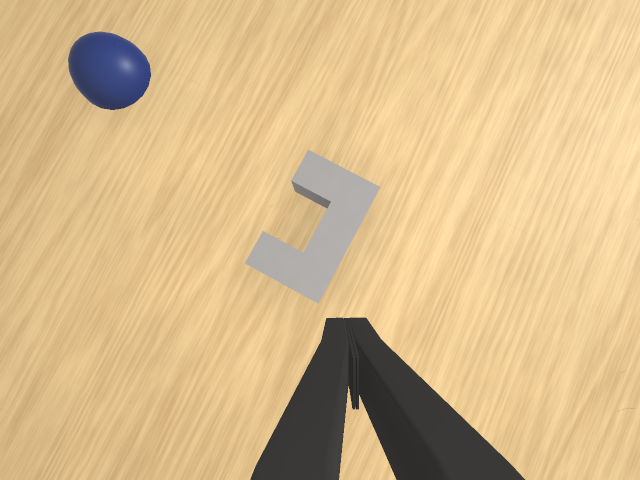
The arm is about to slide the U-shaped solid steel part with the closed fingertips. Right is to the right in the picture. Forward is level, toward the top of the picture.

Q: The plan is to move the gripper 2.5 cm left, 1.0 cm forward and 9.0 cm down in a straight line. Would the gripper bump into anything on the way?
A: Yes.
